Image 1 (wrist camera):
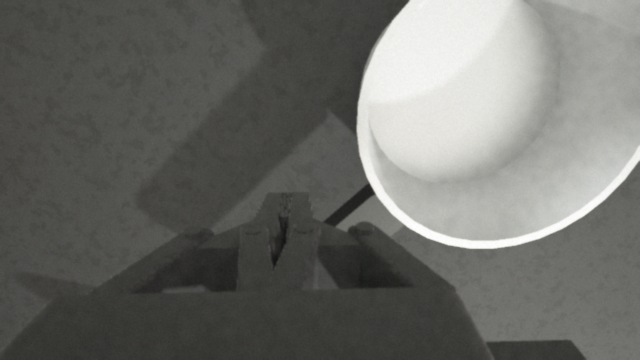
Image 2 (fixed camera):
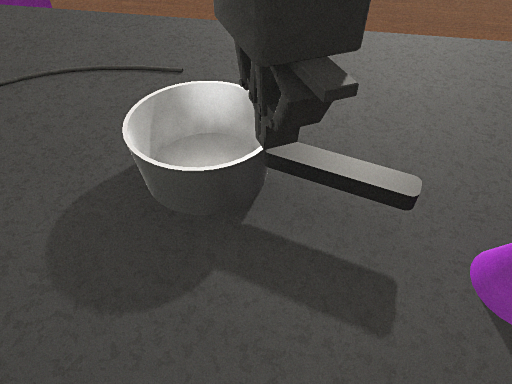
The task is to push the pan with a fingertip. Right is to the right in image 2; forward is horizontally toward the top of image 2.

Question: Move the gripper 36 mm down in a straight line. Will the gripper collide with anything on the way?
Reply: No
